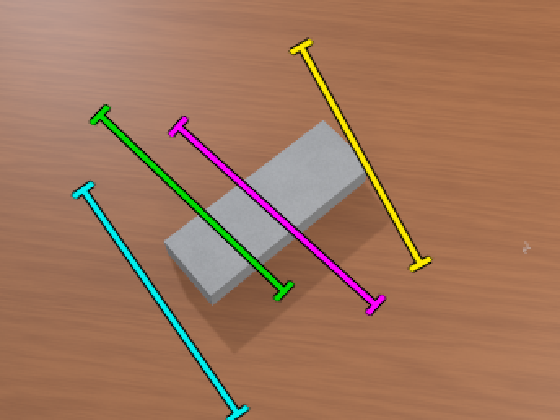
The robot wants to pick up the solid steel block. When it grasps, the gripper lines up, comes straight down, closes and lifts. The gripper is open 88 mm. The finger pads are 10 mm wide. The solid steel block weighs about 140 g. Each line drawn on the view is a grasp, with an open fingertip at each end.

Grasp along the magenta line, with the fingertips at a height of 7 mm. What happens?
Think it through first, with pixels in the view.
Open fingertips: (178, 126) and (375, 304)
Way in: clear.
The fingers overlap it by 5 mm from their tips.
Width at the pads: 22 mm
Once gripped, the pads press on it head-on.
Weight: about 140 g
Center of mass: (269, 210), 0 mm horizontally from the middle of where it's gripped
The pads can hold that.
Answer: It's held firmly, and lifts cleanly.
